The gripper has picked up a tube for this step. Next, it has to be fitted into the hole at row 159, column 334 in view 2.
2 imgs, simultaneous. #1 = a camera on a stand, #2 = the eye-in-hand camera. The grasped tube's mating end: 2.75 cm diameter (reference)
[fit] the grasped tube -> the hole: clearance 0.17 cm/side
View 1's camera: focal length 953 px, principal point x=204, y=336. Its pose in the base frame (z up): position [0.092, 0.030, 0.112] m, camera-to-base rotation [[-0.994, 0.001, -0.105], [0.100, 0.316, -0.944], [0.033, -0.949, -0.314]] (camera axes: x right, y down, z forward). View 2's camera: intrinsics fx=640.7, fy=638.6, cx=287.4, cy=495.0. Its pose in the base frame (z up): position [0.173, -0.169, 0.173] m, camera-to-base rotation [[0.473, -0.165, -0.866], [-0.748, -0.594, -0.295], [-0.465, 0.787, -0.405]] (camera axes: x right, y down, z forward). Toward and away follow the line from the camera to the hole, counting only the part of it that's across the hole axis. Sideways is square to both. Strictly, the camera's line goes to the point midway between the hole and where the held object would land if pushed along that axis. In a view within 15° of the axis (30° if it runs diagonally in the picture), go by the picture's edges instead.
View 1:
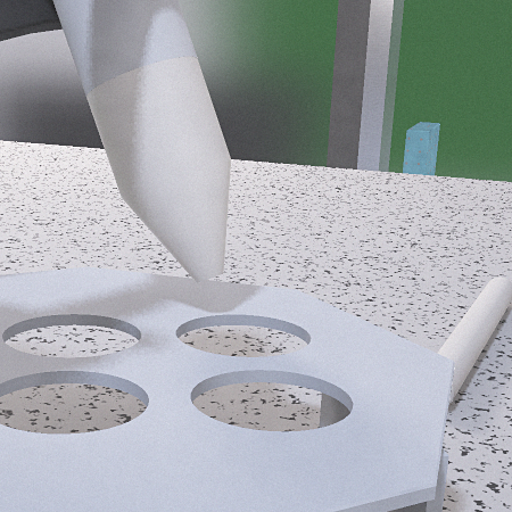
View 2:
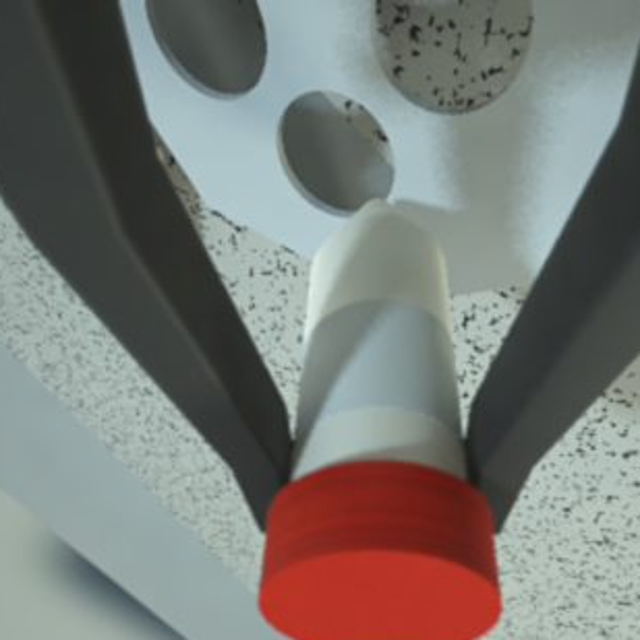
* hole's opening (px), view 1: x=243, y=334
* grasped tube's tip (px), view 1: x=210, y=278
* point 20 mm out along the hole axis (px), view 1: x=247, y=248
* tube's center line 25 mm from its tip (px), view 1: x=175, y=178
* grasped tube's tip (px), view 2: x=377, y=212
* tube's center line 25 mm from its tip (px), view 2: x=377, y=280
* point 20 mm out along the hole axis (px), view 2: x=294, y=210
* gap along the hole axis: 9.4 mm
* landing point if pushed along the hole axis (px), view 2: x=393, y=188
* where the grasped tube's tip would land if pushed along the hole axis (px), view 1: x=208, y=315
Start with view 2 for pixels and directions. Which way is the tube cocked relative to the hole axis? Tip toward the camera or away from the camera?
away
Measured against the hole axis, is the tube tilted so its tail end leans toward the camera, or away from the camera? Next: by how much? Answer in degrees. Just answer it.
18° toward
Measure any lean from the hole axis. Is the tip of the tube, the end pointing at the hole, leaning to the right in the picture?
No
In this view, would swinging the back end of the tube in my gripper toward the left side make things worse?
No
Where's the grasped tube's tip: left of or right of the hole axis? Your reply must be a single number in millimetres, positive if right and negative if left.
15.1
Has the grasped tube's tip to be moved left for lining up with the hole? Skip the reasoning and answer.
yes
